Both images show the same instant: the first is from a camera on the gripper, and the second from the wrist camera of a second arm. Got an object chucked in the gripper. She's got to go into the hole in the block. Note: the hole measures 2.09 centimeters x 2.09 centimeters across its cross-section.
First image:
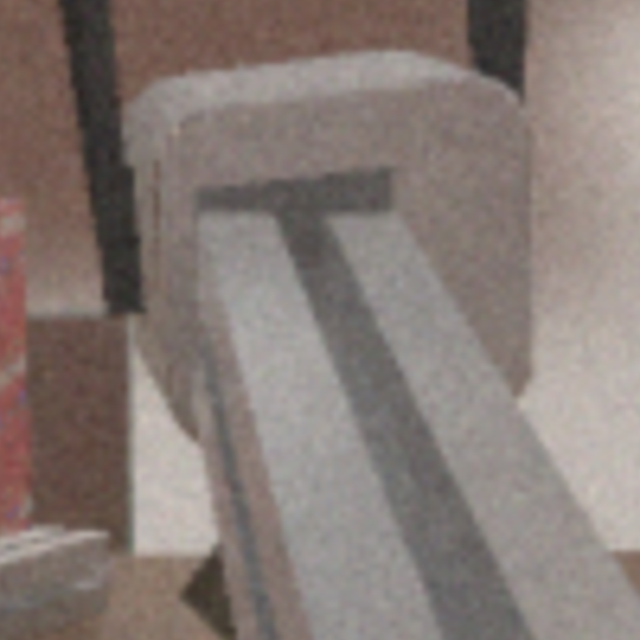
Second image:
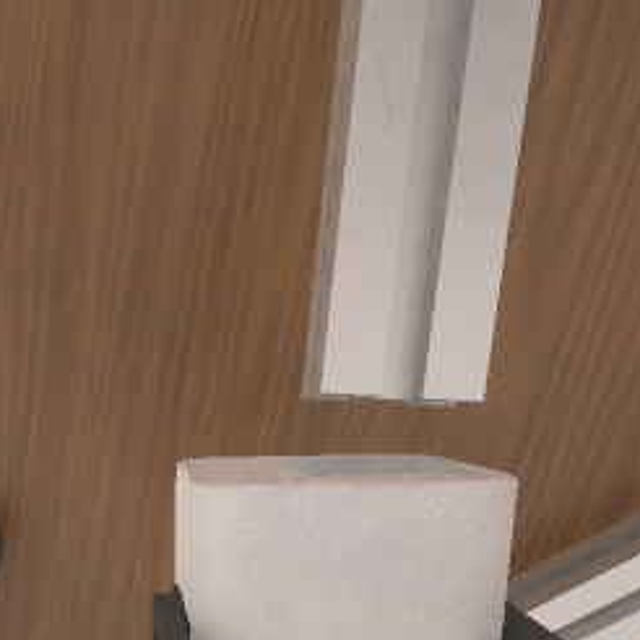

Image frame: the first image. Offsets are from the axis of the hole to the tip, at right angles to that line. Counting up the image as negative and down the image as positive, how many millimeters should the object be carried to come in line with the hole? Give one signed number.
-2.0 mm
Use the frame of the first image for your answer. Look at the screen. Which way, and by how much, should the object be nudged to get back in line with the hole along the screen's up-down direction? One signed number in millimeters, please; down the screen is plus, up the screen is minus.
-2.0 mm
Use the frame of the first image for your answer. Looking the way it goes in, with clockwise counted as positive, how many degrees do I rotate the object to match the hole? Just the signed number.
-6
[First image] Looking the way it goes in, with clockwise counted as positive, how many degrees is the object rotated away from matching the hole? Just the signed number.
+6
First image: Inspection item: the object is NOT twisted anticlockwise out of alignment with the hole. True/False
True
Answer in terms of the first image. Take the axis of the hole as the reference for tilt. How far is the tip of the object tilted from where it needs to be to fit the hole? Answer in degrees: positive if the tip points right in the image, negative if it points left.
+4°
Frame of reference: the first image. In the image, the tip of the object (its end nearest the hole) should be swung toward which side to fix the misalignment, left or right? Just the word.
left
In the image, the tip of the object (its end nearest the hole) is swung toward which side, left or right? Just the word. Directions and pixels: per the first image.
right
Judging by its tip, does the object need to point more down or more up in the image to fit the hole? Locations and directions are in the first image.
down
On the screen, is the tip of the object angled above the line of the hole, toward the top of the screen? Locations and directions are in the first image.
Yes
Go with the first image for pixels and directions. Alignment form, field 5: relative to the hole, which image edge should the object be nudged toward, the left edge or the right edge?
Right edge
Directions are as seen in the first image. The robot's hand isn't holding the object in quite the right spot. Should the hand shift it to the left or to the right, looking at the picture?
It should shift it to the right.
